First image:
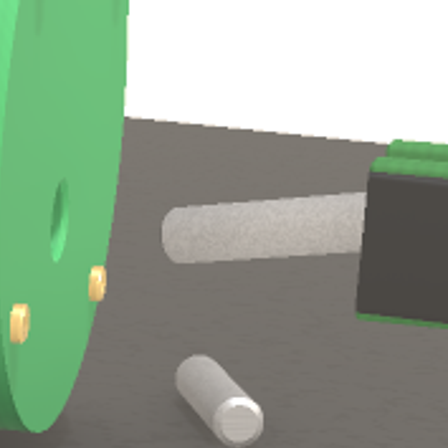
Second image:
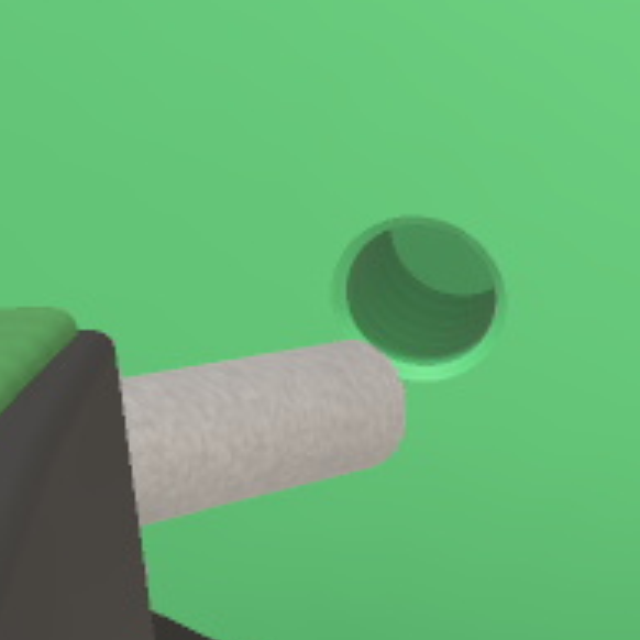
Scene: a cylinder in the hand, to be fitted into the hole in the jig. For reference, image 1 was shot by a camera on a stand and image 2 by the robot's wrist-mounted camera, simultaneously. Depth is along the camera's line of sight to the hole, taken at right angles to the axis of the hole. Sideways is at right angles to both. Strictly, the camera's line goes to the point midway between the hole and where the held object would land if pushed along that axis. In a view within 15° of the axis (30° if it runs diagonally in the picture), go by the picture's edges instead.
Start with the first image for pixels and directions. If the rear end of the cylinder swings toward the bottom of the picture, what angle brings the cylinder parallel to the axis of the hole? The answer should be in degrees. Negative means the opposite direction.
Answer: 7
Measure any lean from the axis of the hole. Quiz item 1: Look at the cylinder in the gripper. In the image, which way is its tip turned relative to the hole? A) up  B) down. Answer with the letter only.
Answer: B
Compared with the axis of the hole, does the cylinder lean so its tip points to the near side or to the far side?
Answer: Far side
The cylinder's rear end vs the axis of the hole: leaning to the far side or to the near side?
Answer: Near side
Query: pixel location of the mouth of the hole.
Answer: (60, 219)
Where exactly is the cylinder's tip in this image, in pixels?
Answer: (173, 236)
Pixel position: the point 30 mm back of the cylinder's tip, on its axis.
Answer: (314, 225)
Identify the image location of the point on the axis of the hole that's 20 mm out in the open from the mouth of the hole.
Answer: (171, 229)
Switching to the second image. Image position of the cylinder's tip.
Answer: (366, 401)
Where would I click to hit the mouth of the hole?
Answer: (418, 300)
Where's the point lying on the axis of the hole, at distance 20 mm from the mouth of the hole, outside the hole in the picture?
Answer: (368, 387)
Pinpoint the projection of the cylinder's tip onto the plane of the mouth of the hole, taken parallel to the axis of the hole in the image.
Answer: (417, 311)
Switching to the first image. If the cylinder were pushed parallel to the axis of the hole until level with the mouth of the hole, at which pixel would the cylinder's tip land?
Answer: (59, 226)
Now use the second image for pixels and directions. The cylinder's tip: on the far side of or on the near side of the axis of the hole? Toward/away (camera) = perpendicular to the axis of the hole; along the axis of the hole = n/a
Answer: Far side
